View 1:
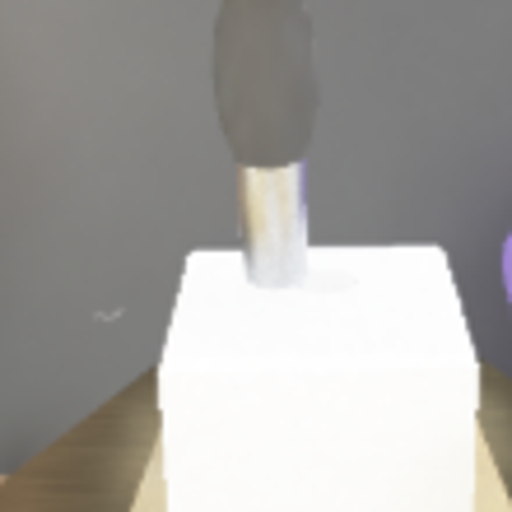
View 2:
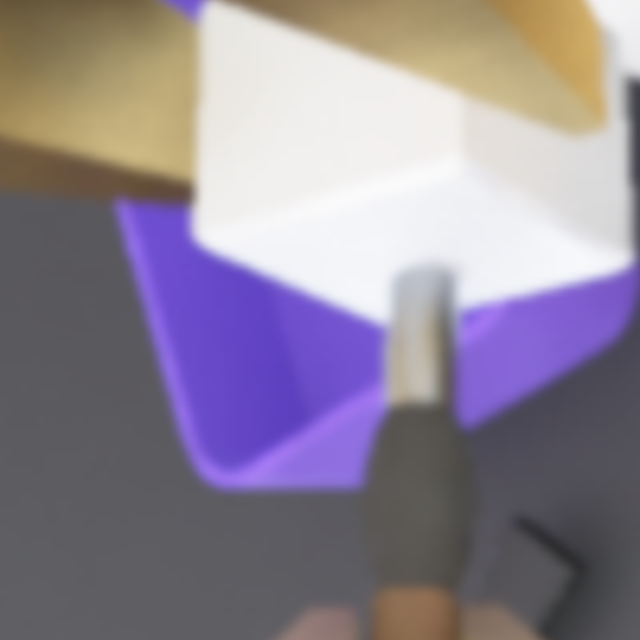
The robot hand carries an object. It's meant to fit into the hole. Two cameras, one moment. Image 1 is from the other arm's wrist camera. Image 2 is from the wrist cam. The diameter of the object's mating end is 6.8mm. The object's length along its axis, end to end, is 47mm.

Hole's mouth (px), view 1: (325, 281)
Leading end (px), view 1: (275, 275)
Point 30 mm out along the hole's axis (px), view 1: (321, 18)
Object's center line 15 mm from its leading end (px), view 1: (269, 140)
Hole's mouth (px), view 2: (435, 272)
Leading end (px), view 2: (424, 279)
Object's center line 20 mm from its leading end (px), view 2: (418, 483)
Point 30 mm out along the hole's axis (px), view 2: (439, 566)
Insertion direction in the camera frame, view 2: [-0.02, -0.96, 0.29]
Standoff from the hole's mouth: 4.8 mm
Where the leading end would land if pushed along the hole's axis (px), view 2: (423, 232)
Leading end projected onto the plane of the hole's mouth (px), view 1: (277, 317)

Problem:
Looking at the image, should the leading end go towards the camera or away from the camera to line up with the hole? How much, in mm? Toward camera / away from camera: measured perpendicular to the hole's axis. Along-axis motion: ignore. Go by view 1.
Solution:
9.4 mm away

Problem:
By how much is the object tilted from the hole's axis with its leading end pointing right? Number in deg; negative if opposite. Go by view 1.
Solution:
1

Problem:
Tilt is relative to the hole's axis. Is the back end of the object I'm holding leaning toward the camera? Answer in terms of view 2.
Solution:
Yes.

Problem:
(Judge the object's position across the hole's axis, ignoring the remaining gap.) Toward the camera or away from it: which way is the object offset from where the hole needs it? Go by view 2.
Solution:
Toward
